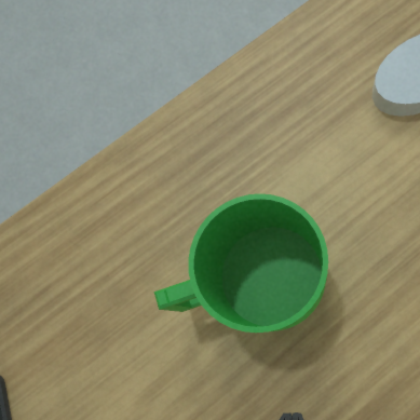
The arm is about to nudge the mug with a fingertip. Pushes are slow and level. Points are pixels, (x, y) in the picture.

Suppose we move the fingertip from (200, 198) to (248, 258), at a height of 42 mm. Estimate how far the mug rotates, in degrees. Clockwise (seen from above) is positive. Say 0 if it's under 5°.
0
